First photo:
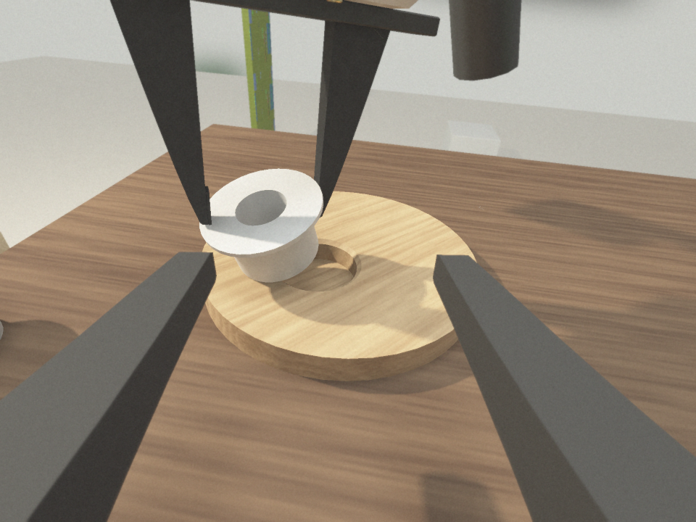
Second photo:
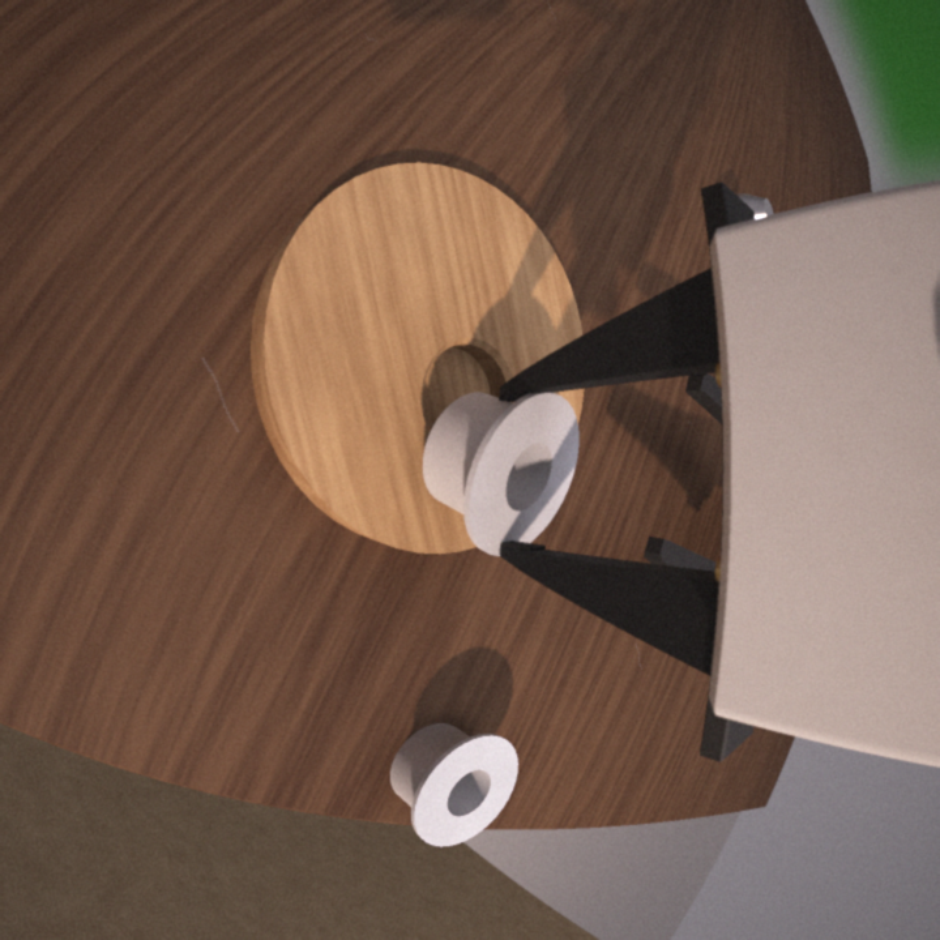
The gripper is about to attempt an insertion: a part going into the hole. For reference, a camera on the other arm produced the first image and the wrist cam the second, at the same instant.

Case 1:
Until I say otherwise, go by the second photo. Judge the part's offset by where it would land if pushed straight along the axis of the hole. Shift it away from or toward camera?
Away
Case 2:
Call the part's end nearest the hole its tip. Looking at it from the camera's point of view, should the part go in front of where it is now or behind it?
behind
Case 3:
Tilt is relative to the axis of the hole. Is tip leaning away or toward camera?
toward
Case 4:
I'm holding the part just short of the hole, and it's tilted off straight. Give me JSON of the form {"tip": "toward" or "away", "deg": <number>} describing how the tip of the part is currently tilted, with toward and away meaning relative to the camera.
{"tip": "toward", "deg": 8}
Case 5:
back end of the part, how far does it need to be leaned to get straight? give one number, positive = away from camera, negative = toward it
-8°
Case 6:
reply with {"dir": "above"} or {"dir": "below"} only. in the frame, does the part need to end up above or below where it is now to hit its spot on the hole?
{"dir": "above"}
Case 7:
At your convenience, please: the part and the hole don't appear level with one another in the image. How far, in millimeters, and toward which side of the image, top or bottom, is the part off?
Toward the bottom, 16 mm
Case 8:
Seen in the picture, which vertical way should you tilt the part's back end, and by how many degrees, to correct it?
Up, 16°
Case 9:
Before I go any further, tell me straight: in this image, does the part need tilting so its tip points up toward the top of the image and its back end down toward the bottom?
No
